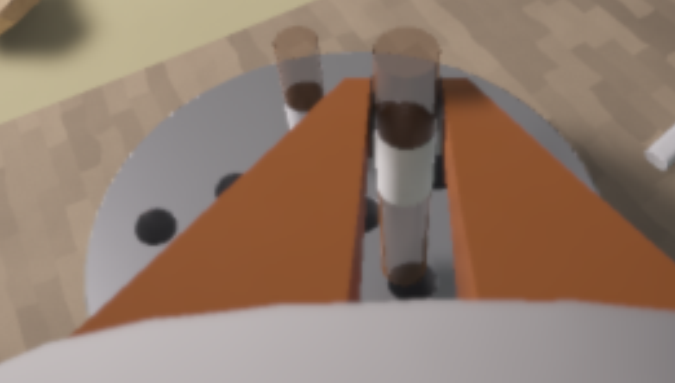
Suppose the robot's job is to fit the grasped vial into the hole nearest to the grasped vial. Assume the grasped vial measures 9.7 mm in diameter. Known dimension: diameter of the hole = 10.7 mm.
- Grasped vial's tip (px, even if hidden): [403, 267]
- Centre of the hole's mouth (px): [412, 281]
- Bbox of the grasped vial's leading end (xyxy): [383, 250, 423, 285]
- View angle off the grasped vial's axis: 25 deg
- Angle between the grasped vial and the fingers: 65 deg
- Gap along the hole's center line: 4.4 mm
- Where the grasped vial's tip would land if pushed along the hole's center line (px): [404, 276]

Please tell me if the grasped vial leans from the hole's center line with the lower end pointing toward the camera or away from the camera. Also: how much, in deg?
Away, 3 deg

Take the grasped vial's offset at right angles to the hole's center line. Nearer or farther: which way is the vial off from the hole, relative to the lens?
Farther

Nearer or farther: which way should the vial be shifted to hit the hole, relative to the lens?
Nearer
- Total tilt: 3 deg
